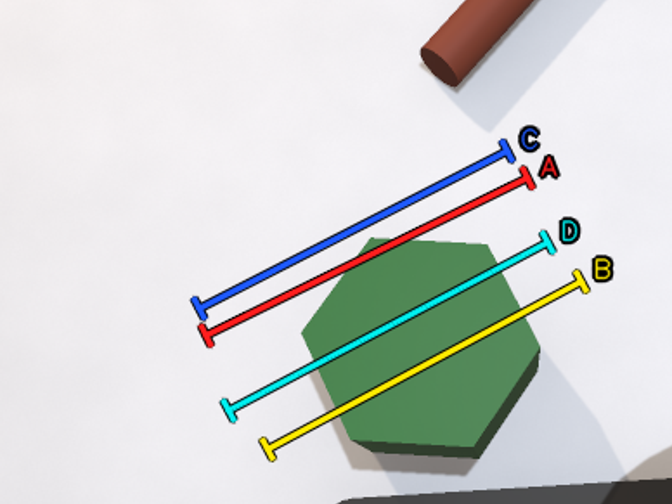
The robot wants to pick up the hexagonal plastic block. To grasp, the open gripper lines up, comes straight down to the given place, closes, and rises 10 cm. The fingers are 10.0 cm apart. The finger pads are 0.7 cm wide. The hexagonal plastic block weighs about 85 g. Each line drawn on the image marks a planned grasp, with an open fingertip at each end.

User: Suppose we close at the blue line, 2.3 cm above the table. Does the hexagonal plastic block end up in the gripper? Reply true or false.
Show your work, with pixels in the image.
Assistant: Open fingertips: [199, 308] and [507, 151]
Way in: clear.
Between the pads: nothing. They close 0.6 cm to the side of it.
Answer: false
